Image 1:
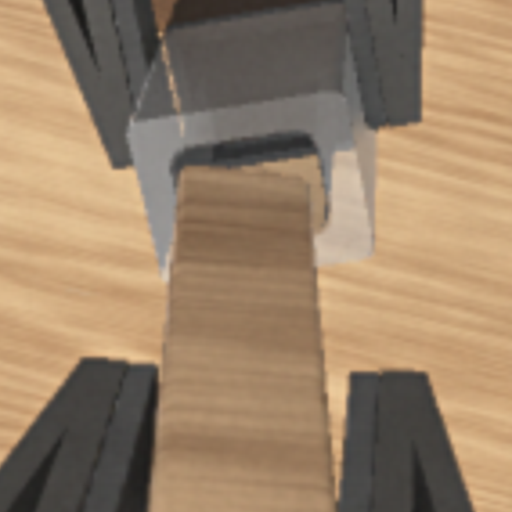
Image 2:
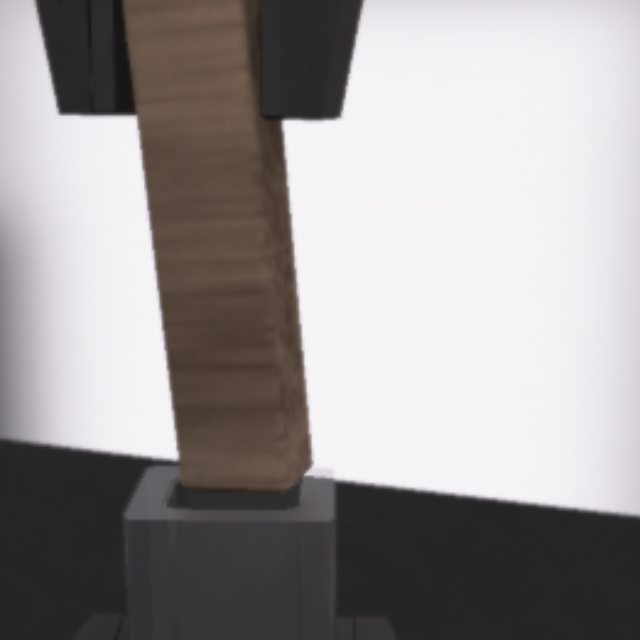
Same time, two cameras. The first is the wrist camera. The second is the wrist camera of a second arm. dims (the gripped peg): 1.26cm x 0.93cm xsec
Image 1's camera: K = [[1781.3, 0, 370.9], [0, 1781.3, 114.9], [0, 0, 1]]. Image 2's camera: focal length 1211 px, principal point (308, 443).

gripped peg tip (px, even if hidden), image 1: (240, 210)
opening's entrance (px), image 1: (251, 191)
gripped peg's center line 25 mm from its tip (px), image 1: (240, 331)
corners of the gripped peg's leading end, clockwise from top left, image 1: (188, 169), (300, 180), (291, 251), (181, 240)
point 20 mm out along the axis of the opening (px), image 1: (234, 287)
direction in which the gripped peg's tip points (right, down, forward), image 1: [-0.07, -0.36, 0.93]
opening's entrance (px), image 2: (235, 491)
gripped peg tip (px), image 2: (248, 481)
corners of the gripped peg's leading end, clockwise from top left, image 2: (188, 491), (216, 469), (307, 471), (283, 494)
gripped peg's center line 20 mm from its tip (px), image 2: (229, 299)
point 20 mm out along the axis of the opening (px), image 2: (231, 307)
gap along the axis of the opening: 0.7 mm
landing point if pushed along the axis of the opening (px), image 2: (248, 487)
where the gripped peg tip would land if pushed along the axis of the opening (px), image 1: (241, 207)

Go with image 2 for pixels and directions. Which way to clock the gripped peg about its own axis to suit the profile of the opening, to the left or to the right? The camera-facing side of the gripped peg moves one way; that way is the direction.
right

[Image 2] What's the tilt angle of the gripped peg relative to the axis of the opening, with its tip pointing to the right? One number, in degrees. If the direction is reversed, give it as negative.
5

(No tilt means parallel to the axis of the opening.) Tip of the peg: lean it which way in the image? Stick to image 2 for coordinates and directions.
Left

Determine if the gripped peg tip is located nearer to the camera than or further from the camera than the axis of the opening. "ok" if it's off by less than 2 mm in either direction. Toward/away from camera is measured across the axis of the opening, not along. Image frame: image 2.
ok

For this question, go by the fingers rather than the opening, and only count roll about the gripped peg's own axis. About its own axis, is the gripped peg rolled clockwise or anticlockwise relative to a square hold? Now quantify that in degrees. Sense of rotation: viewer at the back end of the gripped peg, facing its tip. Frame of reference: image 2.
clockwise, 6°

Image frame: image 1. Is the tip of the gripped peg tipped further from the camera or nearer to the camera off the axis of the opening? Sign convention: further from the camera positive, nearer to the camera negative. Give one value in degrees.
2

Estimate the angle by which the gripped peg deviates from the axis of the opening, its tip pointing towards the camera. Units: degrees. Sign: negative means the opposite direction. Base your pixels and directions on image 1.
-2
